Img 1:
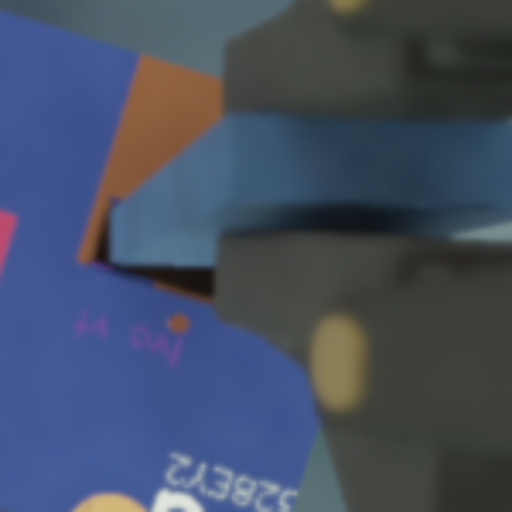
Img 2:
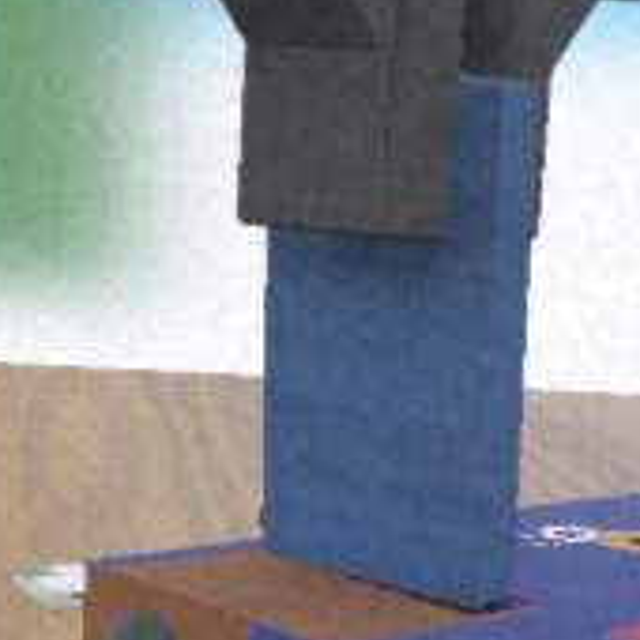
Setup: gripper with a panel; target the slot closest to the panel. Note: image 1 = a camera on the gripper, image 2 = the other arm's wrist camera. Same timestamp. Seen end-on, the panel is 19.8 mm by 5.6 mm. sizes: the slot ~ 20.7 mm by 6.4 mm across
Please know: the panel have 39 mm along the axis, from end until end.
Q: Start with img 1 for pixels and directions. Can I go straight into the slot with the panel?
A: Not yet. Swing the panel's tail end 9 degrees toward the bottom of the picture and 4 degrees further from the camera, pivoting on its leading end. Turn it 15 degrees clockwise, as seen from its tail end. Shift the panel 2.5 mm toward the bottom of the picture. Then push it straight in.
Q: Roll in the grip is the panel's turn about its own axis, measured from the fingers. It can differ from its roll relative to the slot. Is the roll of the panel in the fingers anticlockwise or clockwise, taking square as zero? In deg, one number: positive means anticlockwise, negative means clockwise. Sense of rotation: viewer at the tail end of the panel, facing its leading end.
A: 0
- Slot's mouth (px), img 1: x=197, y=262
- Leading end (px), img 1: x=208, y=239
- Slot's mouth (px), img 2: x=408, y=579
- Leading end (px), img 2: x=386, y=570
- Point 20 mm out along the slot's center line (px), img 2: x=426, y=331
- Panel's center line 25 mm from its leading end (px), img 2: x=395, y=259
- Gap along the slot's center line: 1.0 mm
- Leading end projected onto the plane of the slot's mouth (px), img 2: x=385, y=583
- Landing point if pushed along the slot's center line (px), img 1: x=204, y=239
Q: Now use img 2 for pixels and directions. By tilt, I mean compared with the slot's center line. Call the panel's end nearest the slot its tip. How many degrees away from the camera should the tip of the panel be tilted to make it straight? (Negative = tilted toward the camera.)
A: -9°
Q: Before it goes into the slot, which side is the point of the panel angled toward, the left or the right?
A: It's angled toward the right.
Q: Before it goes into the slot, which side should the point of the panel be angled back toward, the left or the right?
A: It should be angled back toward the left.
